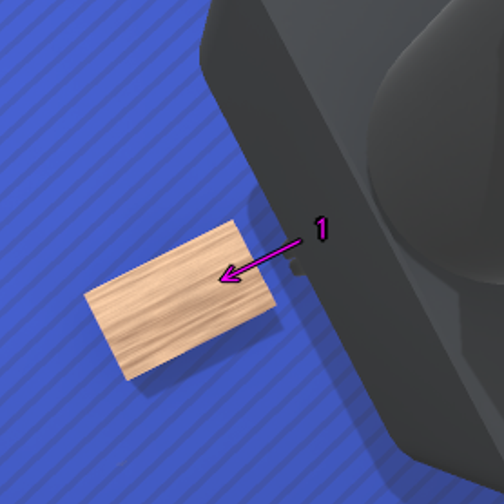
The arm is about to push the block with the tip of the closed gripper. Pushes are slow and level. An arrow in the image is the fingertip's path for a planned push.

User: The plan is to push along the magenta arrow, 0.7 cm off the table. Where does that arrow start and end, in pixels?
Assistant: From (299, 240) to (222, 279)

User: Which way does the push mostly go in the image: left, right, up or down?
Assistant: left

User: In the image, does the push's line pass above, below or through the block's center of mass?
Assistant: Through it

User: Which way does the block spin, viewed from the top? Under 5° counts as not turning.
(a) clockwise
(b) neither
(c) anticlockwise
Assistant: b
